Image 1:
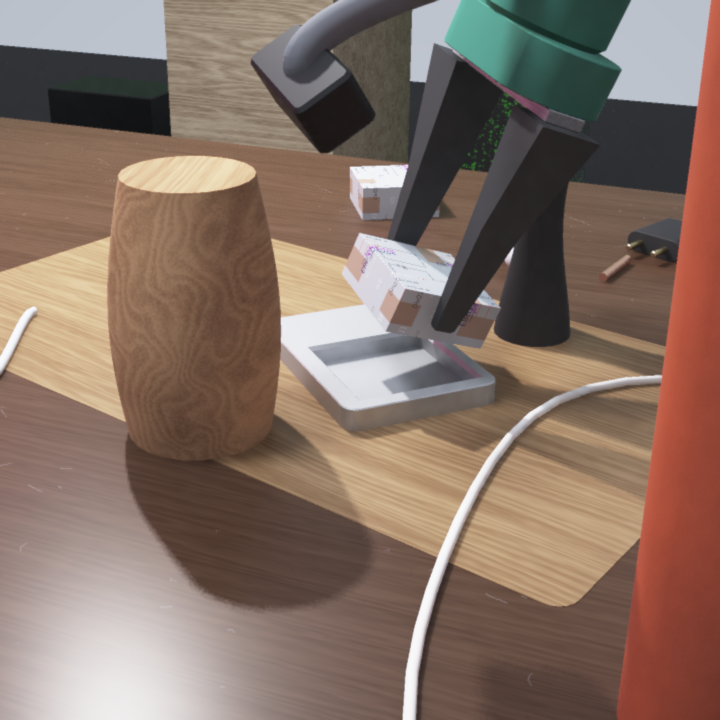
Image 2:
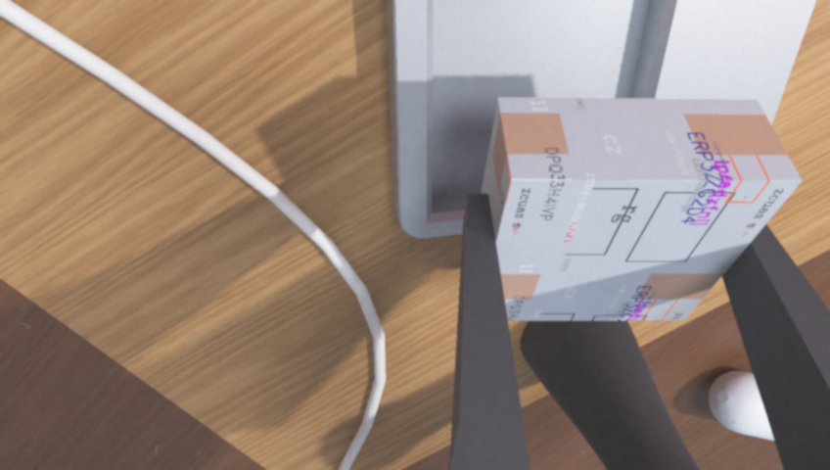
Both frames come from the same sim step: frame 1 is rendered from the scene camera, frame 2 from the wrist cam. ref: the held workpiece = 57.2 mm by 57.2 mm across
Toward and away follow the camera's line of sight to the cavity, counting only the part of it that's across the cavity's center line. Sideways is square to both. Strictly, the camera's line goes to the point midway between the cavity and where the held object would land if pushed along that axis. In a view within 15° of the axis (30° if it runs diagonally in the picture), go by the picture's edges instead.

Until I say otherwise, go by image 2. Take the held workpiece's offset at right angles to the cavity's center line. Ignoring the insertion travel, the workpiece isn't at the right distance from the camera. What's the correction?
Bring it closer to the camera.
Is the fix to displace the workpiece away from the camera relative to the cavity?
No
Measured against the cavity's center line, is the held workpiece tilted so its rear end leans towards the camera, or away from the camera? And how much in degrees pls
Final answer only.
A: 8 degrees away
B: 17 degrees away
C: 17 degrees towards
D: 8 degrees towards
A
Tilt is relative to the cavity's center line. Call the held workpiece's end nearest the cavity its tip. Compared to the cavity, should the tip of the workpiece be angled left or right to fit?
Left.
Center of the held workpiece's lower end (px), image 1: (410, 311)
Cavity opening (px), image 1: (392, 361)
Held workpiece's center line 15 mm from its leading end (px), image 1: (422, 285)
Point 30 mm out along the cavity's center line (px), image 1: (394, 306)
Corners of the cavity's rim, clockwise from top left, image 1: (312, 347), (420, 329), (477, 375), (361, 398)
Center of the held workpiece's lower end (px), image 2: (592, 185)
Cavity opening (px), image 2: (544, 109)
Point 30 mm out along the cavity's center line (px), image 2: (591, 156)
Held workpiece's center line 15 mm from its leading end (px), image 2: (605, 231)
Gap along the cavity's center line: 23.9 mm
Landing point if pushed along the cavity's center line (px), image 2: (556, 145)
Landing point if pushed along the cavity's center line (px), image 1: (408, 353)
